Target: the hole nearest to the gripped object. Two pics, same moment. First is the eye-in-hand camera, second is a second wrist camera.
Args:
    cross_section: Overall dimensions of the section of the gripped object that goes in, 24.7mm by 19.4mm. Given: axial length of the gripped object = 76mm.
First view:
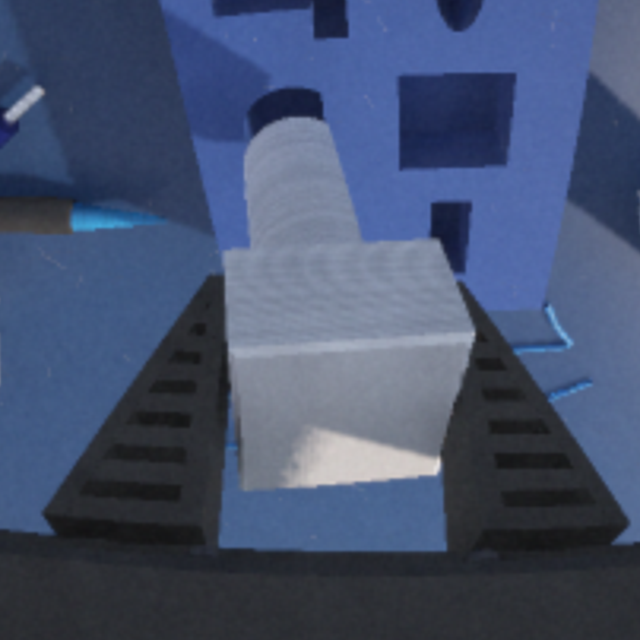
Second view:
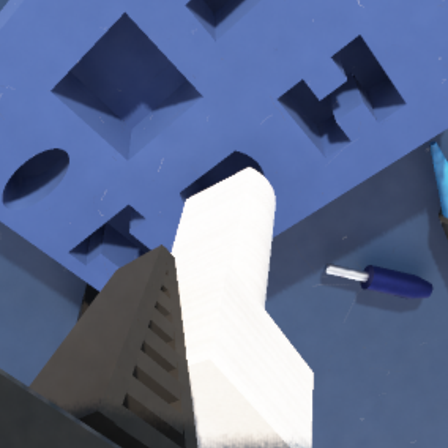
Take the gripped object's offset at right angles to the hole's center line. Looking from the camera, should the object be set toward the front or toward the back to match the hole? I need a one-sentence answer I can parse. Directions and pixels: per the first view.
It should be set toward the front.
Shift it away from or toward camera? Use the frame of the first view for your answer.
Toward
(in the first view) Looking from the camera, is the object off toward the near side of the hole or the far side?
Far side
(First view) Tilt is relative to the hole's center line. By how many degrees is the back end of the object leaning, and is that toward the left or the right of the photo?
7°, toward the right.
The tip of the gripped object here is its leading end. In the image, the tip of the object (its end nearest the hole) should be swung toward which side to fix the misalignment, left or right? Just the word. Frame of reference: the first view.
right
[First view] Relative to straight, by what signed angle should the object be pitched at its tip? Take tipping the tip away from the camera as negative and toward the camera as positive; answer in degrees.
+6°
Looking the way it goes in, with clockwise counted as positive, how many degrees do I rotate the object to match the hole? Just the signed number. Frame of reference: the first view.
-6
